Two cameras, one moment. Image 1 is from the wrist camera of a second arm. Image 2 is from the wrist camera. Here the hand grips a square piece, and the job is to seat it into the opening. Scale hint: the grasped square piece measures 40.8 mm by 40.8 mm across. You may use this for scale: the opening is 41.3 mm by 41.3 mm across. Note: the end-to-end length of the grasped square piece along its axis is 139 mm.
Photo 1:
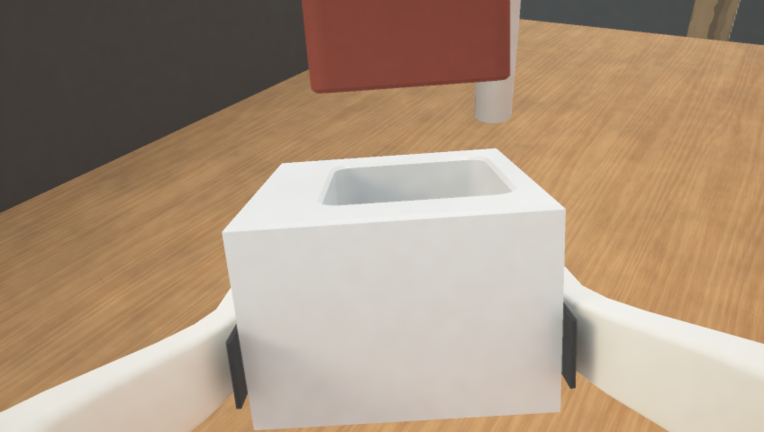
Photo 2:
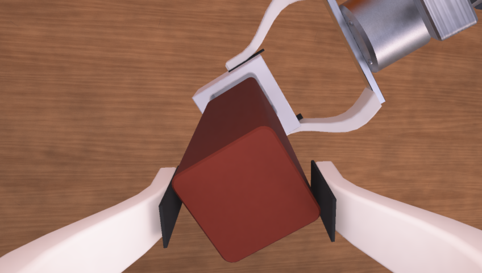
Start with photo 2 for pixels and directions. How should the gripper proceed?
It's lined up and straight, so slide it straight in.
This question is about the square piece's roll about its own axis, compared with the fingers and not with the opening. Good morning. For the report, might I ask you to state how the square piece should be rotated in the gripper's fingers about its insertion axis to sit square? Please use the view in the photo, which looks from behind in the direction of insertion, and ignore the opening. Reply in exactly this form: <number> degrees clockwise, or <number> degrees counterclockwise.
29 degrees clockwise
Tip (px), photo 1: x=407, y=81
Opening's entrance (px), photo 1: x=412, y=177
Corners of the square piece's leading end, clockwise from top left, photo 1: x=313, y=94, x=330, y=82, x=477, y=71, x=510, y=79
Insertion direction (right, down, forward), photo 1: [0.07, 0.96, 0.29]
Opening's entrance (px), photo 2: x=243, y=106
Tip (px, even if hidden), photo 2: x=243, y=113
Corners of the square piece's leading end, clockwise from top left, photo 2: x=206, y=104, x=252, y=76, x=279, y=122, x=234, y=148
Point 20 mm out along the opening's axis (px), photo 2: x=243, y=112
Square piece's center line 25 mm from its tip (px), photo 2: x=243, y=121
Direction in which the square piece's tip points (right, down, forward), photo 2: [0.00, -0.28, 0.96]
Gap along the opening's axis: 22.9 mm
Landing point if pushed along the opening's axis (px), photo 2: x=243, y=107
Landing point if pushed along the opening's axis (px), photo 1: x=412, y=177
